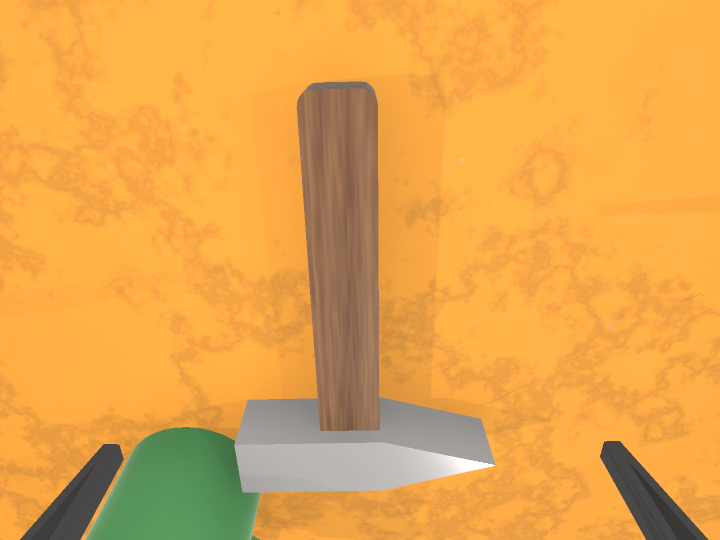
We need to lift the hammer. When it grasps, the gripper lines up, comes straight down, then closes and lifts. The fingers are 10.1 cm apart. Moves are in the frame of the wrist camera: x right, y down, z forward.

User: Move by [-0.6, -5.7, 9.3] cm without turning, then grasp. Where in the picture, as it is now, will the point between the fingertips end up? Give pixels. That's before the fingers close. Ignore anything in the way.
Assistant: [344, 221]

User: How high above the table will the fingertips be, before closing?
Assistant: 1.8 cm

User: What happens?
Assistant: It swings in the fingers, since they grip too far from its center of mass.

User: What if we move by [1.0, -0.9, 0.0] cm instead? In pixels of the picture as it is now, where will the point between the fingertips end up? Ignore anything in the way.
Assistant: [407, 408]
